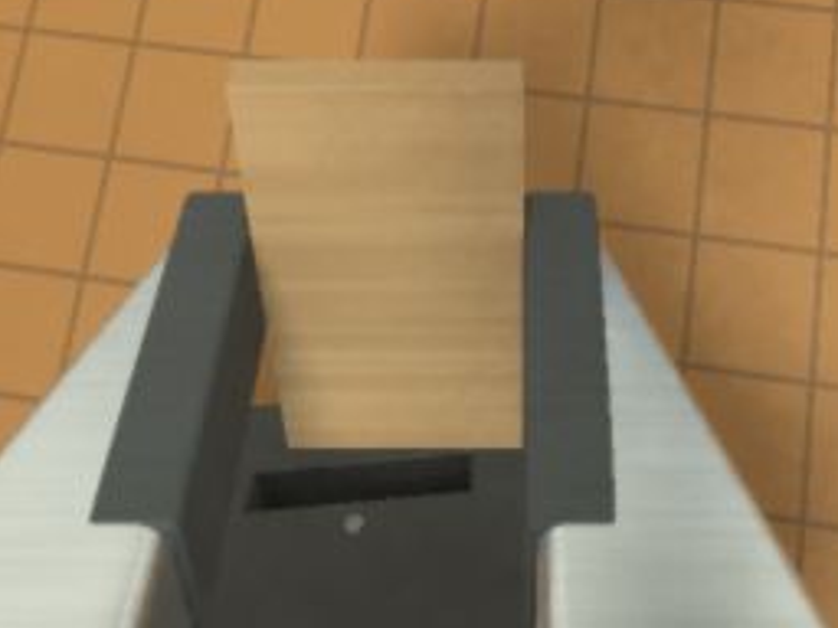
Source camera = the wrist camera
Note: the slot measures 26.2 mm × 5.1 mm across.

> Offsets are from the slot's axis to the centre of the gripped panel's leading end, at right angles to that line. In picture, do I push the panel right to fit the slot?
No
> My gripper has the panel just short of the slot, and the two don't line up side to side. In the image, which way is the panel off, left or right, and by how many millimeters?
Right, 6.3 mm
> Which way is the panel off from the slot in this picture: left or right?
right
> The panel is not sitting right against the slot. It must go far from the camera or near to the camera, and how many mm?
Far from the camera, by 7.3 mm.
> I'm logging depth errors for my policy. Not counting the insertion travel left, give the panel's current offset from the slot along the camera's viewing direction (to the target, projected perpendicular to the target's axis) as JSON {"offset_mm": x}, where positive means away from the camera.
{"offset_mm": -7.3}
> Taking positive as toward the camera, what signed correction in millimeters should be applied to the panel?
-7.3 mm
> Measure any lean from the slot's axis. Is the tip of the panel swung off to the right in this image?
No.
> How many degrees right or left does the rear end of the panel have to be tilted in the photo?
6° left.
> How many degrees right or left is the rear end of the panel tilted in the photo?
6° right.
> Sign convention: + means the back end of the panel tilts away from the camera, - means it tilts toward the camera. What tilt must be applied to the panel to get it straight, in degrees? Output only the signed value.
+6
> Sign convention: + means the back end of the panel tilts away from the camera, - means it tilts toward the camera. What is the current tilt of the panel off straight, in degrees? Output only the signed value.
-6
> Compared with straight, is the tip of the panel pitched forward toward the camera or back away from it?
The tip is pitched back away from the camera.
